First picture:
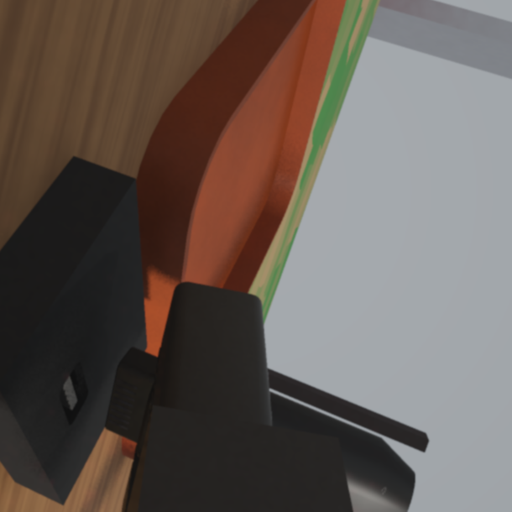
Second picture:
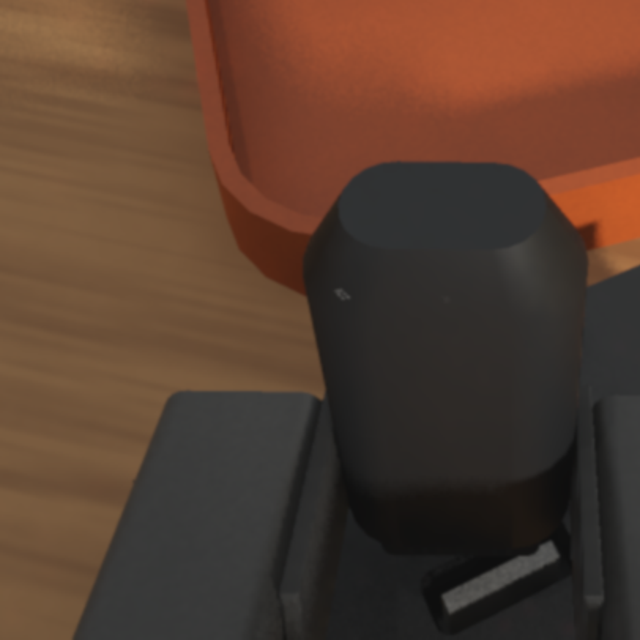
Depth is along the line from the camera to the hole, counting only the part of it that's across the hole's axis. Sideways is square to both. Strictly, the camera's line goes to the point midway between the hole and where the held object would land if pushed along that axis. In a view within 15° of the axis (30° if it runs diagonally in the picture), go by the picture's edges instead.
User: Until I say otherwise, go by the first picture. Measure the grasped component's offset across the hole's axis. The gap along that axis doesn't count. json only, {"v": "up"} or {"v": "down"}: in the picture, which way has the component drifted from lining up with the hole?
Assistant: {"v": "up"}

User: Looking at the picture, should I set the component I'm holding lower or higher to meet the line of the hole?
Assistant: lower

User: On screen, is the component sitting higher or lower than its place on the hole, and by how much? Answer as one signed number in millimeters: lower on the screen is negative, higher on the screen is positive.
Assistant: +3.7 mm
